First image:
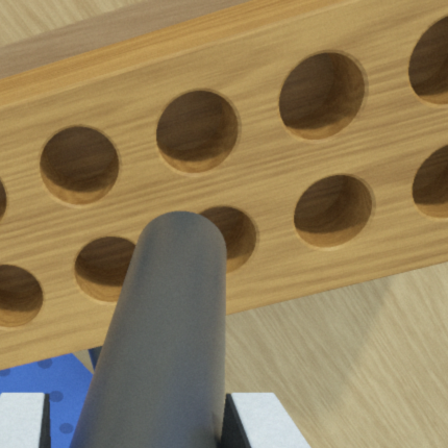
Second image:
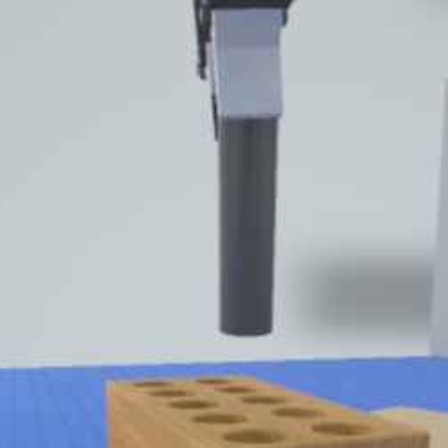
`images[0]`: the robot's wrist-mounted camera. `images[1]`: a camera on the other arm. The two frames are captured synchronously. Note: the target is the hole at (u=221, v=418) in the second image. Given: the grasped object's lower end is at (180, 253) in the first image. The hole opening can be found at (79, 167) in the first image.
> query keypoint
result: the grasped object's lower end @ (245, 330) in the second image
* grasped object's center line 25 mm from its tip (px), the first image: (172, 299)
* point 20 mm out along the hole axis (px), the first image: (78, 190)
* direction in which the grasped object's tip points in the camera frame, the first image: [0.20, -0.48, 0.85]
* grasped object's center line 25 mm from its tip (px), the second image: (246, 269)
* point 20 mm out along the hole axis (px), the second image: (221, 366)
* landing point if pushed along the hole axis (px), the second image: (245, 406)
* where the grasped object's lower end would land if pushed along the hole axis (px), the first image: (166, 208)
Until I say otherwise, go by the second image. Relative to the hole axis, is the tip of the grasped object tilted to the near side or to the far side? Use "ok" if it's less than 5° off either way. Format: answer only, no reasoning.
far side
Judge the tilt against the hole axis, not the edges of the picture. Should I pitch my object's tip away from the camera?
No.
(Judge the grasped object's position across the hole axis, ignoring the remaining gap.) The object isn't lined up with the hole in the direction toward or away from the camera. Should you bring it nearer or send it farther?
Nearer
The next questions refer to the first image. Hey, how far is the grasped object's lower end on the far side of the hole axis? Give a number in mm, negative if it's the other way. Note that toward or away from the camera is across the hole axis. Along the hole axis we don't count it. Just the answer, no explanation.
16.4
